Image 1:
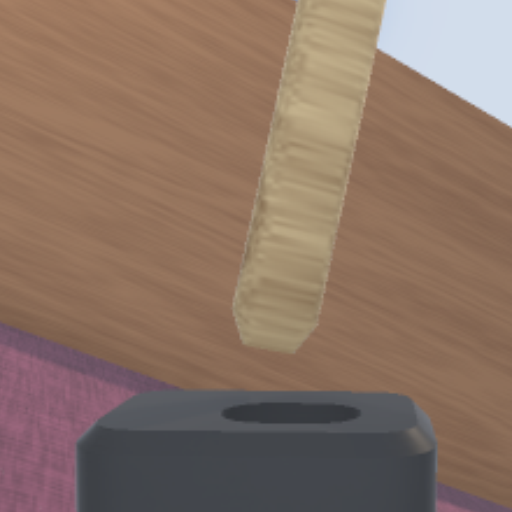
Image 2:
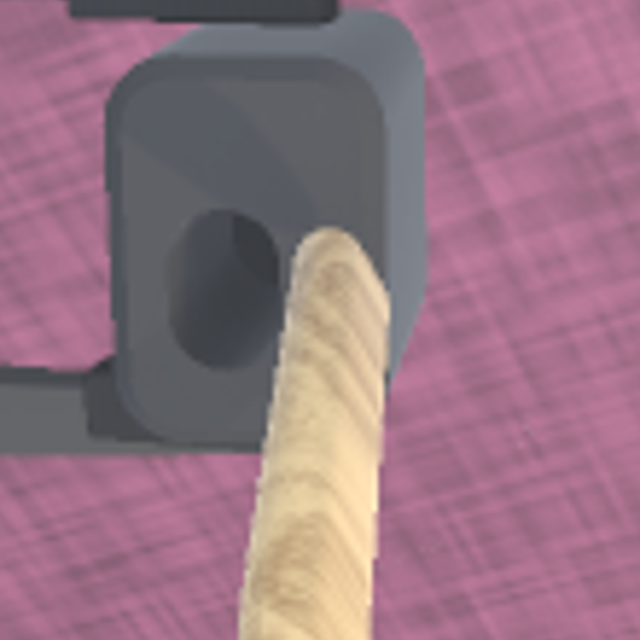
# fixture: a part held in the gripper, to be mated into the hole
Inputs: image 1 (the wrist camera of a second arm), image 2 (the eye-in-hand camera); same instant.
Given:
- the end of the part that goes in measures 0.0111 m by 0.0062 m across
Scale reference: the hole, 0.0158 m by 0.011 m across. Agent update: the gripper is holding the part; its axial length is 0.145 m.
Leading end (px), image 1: (268, 348)
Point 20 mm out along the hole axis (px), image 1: (292, 233)
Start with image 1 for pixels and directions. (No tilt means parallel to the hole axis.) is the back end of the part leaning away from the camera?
yes
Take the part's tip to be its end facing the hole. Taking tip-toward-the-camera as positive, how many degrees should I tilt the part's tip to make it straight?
-3 degrees
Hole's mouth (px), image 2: (223, 291)
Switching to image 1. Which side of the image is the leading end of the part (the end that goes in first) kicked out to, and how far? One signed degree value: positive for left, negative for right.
12°
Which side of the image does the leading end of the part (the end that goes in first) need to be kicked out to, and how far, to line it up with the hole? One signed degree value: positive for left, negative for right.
-12°
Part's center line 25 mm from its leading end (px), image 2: (330, 391)
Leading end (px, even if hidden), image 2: (344, 264)
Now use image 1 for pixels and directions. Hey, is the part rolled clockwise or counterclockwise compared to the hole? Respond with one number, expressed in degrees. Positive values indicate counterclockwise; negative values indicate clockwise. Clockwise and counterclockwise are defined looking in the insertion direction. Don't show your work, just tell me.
26
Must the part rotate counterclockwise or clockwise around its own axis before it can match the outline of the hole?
Clockwise
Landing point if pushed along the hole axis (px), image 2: (352, 251)
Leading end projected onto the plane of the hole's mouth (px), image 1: (268, 392)
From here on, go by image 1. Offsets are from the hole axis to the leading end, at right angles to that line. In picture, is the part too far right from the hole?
No
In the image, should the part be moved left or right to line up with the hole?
Right
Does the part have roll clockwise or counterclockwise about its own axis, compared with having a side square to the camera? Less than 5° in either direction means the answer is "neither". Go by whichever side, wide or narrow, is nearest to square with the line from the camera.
Counterclockwise
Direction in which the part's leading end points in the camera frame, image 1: [-0.21, 0.98, 0.00]
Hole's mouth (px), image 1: (291, 412)
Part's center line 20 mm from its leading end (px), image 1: (301, 193)
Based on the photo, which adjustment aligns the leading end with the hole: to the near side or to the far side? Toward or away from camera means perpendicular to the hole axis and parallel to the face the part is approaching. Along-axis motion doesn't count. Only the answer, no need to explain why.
Near side
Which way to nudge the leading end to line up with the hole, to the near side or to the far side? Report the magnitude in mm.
12.7 mm to the near side
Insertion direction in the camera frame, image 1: [-0.01, 1.00, 0.08]
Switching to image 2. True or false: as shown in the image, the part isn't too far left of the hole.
True
